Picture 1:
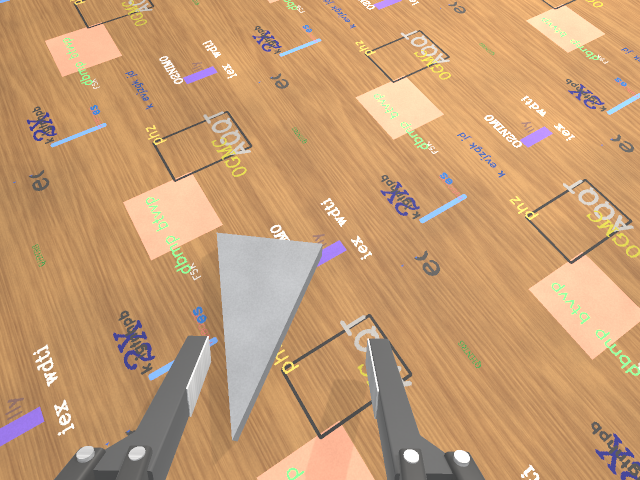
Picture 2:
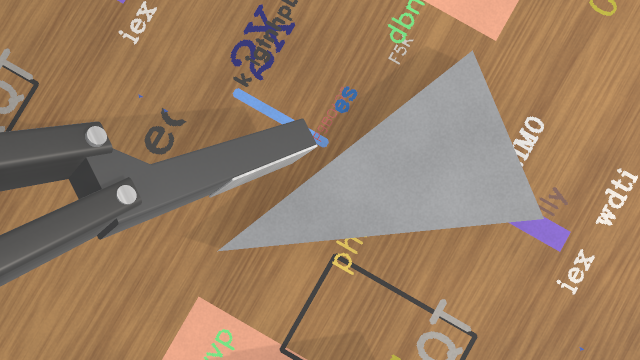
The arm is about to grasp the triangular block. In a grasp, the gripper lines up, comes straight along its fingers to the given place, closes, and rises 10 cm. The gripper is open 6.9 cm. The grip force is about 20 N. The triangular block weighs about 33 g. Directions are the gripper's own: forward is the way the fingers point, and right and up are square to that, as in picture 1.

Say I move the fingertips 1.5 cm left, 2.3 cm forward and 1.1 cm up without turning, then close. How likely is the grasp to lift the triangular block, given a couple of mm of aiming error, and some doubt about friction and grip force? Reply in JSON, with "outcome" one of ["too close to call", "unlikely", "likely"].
{"outcome": "likely"}

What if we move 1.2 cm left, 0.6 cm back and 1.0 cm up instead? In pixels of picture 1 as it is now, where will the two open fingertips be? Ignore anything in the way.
[176, 336] and [341, 339]

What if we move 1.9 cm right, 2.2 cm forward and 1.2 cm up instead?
[259, 299] and [403, 302]

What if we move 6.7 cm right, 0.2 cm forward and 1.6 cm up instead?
[364, 318] and [522, 320]

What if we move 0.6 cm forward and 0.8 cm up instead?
[211, 326] and [366, 328]
